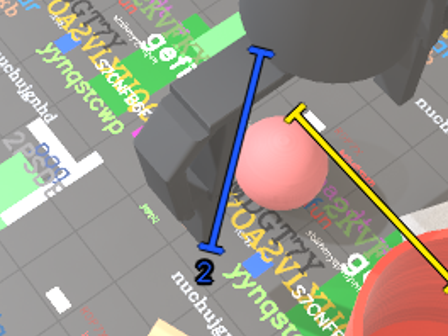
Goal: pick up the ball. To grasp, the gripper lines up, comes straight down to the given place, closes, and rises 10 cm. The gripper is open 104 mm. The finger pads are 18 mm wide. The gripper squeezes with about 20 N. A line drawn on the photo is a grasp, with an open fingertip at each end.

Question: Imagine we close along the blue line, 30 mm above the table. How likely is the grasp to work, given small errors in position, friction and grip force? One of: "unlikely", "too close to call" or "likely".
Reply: unlikely
